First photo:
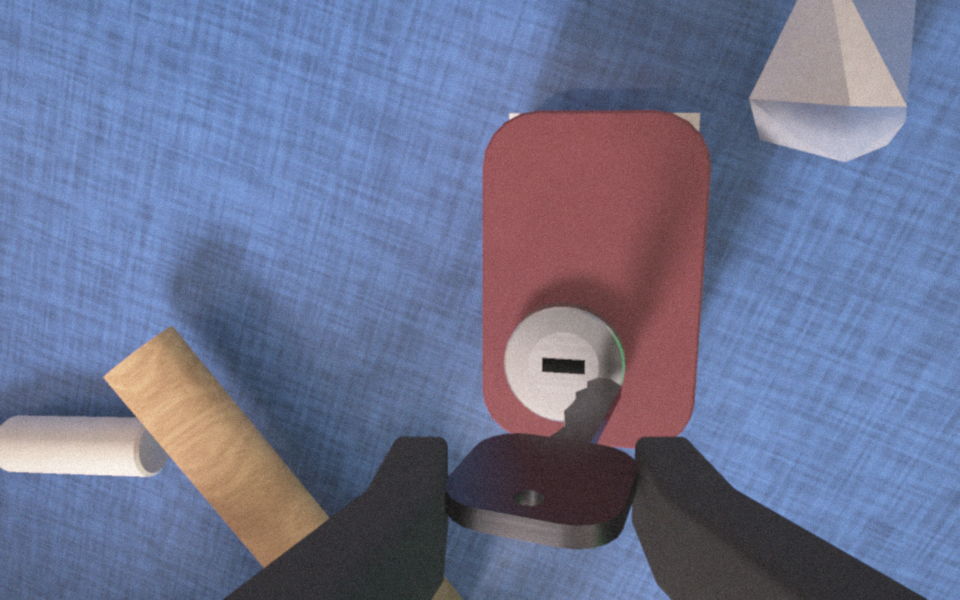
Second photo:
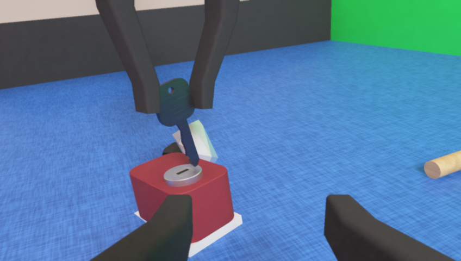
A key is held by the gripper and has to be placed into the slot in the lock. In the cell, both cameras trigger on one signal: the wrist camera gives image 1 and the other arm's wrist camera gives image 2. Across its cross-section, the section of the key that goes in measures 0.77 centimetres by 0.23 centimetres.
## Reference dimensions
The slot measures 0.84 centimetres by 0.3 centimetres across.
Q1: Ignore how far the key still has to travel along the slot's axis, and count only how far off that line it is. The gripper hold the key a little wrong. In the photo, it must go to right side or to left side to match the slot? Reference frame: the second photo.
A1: Left side
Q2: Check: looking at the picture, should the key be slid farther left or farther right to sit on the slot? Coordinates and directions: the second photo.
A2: Farther left
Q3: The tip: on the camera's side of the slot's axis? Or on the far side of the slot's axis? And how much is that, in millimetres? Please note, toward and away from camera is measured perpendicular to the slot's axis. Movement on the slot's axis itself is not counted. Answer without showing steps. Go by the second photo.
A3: 2.0 mm to the far side
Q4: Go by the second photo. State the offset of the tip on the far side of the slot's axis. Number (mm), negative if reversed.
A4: 2.0
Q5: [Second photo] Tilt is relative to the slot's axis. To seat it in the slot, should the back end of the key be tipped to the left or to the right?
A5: right
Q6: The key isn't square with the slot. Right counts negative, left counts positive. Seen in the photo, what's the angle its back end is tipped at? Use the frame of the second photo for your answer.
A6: 7°
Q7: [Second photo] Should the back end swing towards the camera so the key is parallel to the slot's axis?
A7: no
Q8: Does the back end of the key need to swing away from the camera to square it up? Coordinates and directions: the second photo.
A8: Yes
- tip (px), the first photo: (604, 383)
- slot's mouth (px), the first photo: (563, 366)
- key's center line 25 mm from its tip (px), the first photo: (573, 434)
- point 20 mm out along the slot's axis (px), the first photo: (552, 402)
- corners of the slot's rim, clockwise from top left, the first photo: (542, 357), (585, 359), (584, 374), (541, 371)
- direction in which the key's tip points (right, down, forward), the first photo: [0.35, -0.23, 0.91]
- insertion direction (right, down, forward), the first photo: [0.20, -0.22, 0.95]
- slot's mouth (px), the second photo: (182, 171)
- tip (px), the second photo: (195, 165)
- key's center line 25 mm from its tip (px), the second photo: (183, 129)
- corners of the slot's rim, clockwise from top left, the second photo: (175, 173), (186, 168), (189, 169), (178, 174)
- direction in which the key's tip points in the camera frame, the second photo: [0.24, 0.88, 0.40]
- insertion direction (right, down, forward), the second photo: [0.14, 0.95, 0.30]
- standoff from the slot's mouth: 1.4 mm
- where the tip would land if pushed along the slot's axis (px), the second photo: (195, 167)
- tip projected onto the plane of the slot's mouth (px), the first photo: (604, 381)
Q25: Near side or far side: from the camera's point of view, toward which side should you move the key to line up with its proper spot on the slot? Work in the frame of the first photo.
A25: Near side
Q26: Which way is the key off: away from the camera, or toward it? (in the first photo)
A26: away
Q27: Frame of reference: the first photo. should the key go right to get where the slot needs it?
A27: no
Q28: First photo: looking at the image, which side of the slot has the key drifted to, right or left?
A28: right
